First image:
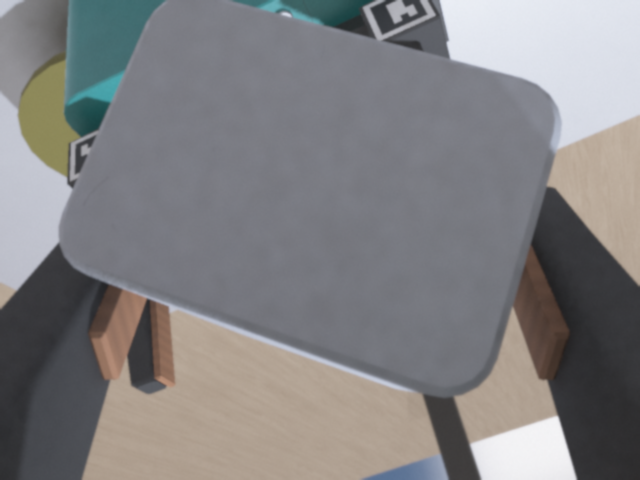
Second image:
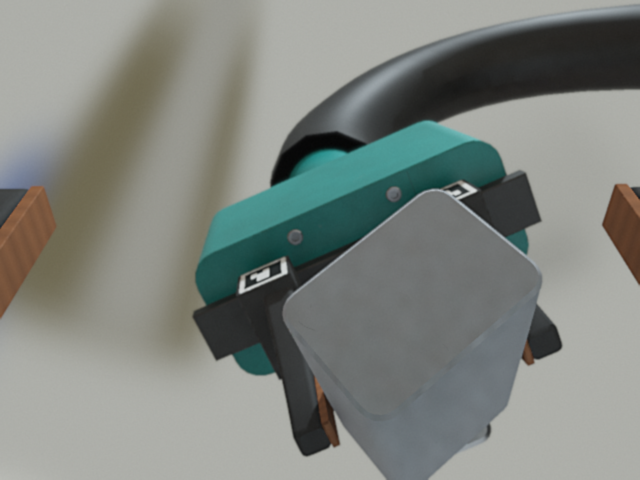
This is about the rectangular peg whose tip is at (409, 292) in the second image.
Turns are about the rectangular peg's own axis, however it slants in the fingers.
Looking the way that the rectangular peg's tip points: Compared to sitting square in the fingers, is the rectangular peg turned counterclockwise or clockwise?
clockwise
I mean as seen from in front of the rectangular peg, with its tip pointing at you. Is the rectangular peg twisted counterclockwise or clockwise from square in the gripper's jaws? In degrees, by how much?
counterclockwise, 19°
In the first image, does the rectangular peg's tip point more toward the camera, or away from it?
away
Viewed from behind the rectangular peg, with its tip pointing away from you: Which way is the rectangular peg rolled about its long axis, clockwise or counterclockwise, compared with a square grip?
clockwise
